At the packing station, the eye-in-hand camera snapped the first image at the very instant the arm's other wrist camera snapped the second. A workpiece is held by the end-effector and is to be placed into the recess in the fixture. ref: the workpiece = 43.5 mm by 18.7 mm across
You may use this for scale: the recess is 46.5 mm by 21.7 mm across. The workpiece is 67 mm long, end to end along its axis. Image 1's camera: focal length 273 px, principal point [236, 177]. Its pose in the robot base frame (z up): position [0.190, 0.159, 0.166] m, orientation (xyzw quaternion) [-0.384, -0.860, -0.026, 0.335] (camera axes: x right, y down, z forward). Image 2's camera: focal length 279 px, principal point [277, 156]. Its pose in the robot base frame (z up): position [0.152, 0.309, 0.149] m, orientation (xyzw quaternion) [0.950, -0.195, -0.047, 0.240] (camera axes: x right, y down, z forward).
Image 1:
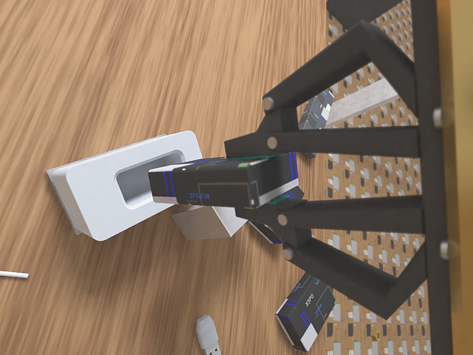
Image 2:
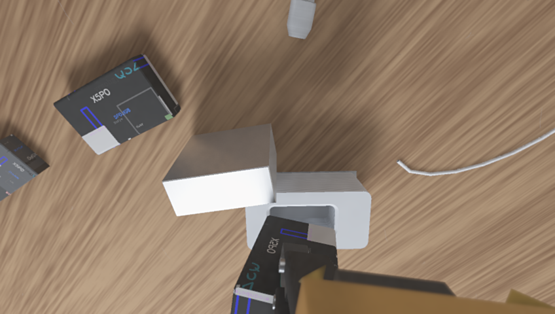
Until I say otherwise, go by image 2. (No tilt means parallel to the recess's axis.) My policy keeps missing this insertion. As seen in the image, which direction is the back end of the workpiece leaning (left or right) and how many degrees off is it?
Left, 9 degrees
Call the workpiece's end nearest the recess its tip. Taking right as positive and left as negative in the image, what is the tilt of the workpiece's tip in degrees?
9°
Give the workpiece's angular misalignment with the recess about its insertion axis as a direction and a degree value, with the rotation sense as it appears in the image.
clockwise 9 deg
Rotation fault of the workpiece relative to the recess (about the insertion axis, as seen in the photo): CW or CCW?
CW
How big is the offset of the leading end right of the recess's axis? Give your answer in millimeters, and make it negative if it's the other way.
-3.9
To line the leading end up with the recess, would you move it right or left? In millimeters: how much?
3.9 mm right
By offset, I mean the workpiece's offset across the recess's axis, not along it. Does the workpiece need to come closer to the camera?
No.
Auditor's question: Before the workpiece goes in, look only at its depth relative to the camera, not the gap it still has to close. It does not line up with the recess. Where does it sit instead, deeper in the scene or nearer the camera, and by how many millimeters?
Nearer the camera, 3.0 mm
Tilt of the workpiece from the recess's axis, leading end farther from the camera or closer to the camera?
farther
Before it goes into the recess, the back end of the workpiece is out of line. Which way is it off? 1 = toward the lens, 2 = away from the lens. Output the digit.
1
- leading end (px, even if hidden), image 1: [180, 178]
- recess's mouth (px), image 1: [156, 177]
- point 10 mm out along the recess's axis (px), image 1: [163, 177]
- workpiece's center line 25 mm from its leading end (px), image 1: [210, 178]
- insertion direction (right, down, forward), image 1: [-0.68, 0.00, 0.74]
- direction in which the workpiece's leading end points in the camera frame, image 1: [-0.79, 0.02, 0.62]
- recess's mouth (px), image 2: [302, 221]
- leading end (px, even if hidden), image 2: [298, 234]
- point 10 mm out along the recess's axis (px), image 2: [303, 228]
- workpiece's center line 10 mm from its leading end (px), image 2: [296, 242]
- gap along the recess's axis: 21.6 mm
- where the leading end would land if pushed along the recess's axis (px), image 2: [296, 218]
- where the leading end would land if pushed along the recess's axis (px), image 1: [163, 178]
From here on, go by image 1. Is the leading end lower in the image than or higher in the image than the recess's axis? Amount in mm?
0.6 mm lower
